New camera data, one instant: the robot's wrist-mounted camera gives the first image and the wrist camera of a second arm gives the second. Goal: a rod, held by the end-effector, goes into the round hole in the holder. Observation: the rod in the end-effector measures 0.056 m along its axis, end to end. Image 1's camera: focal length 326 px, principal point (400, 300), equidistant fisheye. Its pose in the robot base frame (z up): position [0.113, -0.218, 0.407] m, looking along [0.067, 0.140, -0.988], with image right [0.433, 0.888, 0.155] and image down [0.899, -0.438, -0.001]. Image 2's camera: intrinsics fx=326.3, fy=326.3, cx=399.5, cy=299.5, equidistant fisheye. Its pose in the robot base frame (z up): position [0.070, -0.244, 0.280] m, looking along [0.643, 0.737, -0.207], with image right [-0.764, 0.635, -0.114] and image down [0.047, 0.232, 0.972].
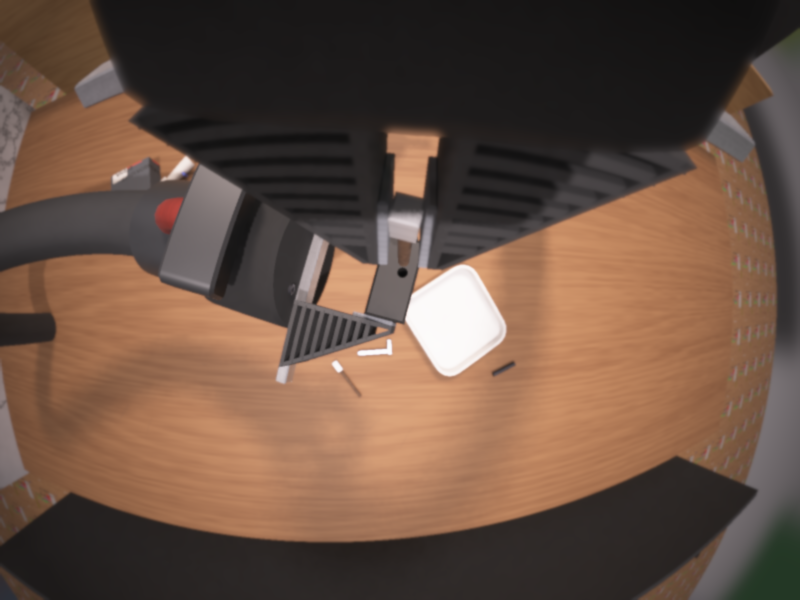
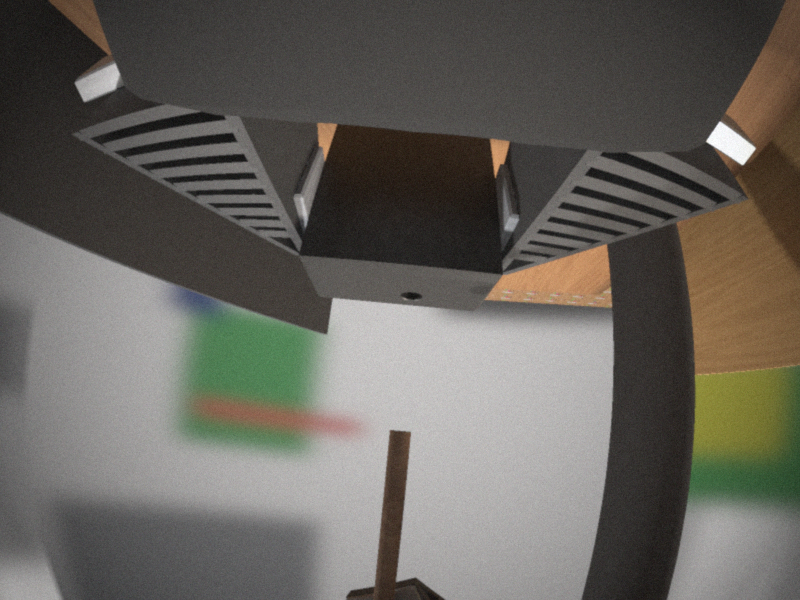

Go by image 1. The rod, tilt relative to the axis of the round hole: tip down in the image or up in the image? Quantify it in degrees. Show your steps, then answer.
Tip at (403, 261)
50 mm back along its center line: (406, 217)
If it were straight, that would be at (407, 217)
The difference has a component of 0.8 px down in the image
At about 4.52 px/mm, that's 0.8 / 4.52 = 0.2 mm
Its rear end leans asin(0.2 / 50) = 0° that way
Answer: 0°
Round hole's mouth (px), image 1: (402, 272)
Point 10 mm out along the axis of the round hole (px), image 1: (402, 269)
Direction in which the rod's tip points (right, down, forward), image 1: [0.00, 0.06, 1.00]
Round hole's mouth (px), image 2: (411, 296)
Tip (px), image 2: (400, 431)
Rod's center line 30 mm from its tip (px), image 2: (386, 571)
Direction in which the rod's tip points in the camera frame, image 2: [0.09, -0.93, 0.37]
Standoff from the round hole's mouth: 27.9 mm
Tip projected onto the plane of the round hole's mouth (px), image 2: (411, 296)
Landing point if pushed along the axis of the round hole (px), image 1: (402, 272)
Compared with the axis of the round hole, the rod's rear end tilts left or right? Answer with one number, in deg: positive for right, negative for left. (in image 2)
0
